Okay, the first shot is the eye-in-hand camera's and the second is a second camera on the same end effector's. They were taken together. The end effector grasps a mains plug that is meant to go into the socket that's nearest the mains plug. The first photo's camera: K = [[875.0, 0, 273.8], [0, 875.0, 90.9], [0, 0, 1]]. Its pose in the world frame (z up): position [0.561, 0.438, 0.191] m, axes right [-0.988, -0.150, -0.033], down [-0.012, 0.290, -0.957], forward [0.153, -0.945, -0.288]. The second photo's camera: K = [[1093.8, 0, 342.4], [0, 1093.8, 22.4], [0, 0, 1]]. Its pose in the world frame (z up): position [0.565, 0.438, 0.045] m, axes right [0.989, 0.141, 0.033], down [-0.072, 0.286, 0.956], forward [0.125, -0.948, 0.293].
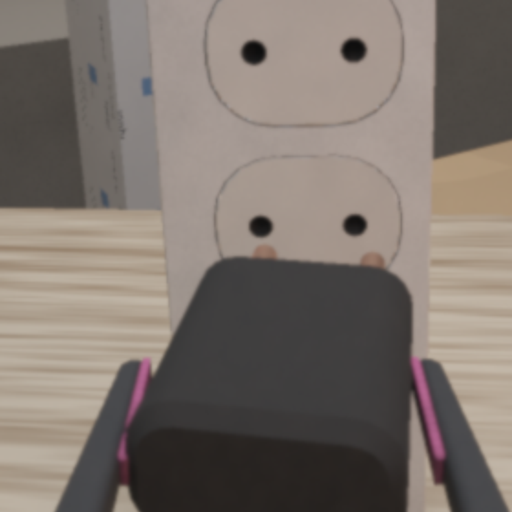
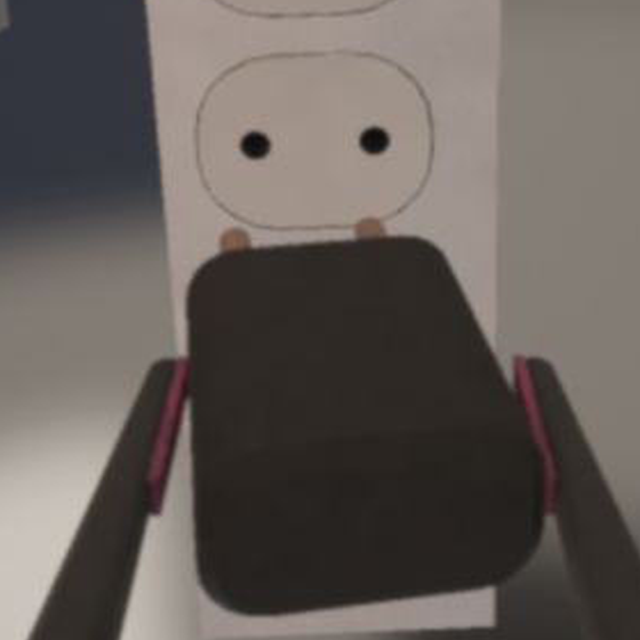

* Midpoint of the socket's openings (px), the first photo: (307, 225)
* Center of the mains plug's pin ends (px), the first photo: (318, 257)
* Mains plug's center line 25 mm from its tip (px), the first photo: (299, 334)
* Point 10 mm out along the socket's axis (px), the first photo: (308, 248)
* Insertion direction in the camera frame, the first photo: [0.03, -0.29, 0.96]
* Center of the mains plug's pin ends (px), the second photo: (302, 234)
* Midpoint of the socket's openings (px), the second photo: (314, 143)
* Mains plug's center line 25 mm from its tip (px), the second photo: (327, 333)
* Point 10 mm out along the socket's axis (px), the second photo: (314, 169)
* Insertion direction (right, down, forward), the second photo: [-0.02, -0.29, 0.96]
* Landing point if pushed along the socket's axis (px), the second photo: (304, 168)
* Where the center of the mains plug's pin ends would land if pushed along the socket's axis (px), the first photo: (316, 206)
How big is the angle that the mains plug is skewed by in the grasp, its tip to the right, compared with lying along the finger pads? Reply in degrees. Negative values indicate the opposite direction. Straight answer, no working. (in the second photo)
-9
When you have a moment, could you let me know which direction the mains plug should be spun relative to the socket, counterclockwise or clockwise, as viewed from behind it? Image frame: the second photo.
Counterclockwise
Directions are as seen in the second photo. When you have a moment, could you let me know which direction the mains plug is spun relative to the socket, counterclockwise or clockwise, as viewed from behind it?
Clockwise
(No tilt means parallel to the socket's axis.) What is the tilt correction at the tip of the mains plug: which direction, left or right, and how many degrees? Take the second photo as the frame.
Right, 8°
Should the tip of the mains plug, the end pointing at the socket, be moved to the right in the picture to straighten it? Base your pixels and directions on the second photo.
Yes
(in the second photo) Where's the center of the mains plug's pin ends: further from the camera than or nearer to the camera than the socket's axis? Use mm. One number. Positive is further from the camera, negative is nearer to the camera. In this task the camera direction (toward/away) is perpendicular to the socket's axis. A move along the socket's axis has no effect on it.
4.4
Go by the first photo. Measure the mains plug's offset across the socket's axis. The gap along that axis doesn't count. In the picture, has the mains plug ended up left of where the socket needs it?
No
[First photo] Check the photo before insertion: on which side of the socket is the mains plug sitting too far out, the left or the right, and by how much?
The right, 1.9 mm
